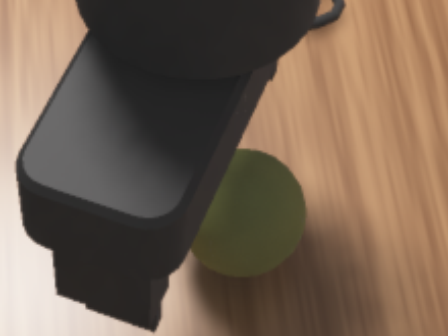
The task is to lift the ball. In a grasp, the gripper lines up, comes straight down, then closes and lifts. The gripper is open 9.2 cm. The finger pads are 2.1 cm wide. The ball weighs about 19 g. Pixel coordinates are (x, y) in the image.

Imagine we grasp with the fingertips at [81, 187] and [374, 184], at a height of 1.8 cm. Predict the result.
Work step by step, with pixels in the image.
Way in: clear.
The fingers overlap it by 2.2 cm from their tips.
Width at the pads: 3.8 cm
Once gripped, the pads press on it about 10° from head-on.
Weight: about 19 g
Center of mass: [242, 213], 1.1 cm horizontally from the middle of where it's gripped
The pads can hold that.
Answer: It's held firmly, and lifts cleanly.
